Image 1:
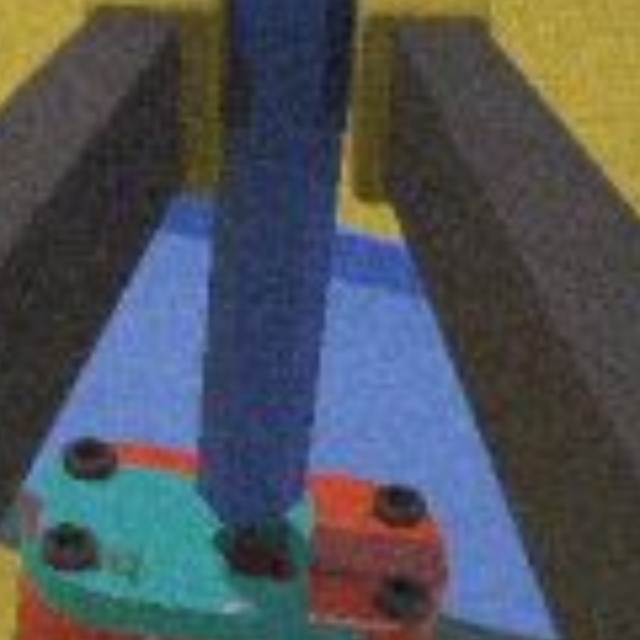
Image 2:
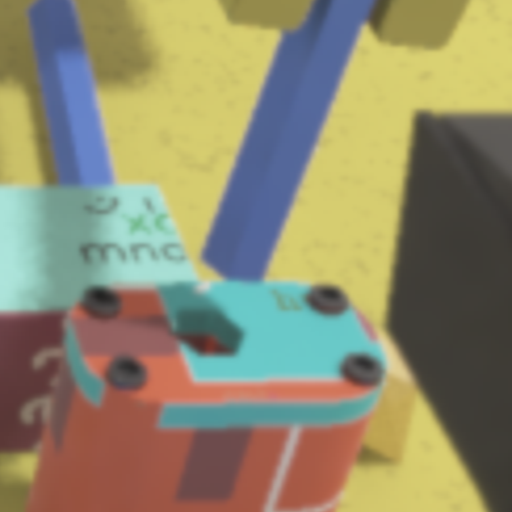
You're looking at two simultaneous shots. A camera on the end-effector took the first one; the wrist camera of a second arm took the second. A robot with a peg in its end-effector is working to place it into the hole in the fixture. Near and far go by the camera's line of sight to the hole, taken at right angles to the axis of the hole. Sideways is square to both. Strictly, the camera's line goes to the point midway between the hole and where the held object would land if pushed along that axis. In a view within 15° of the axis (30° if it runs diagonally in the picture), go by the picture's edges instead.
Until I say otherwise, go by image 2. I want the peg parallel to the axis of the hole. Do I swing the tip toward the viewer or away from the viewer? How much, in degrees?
4° away
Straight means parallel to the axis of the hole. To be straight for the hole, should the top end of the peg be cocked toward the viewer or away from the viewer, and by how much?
Toward the viewer, 4°
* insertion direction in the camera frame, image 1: [-0.16, 0.93, 0.32]
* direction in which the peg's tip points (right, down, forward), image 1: [-0.07, 0.93, 0.35]
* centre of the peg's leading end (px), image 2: (233, 263)
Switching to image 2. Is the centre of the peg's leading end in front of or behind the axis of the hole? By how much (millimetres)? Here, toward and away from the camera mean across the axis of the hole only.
4.9 mm behind
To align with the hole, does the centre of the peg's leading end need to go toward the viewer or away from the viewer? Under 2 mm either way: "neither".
toward
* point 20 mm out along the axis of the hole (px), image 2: (237, 230)
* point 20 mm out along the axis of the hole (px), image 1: (294, 404)
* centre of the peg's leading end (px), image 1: (249, 496)
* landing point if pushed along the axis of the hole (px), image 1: (235, 566)
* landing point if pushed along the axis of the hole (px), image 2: (218, 314)
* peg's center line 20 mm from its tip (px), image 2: (274, 155)
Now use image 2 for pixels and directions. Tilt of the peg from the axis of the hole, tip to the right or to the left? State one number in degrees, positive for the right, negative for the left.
-4
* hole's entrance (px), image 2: (207, 332)
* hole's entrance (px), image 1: (263, 546)
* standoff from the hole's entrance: 10.2 mm
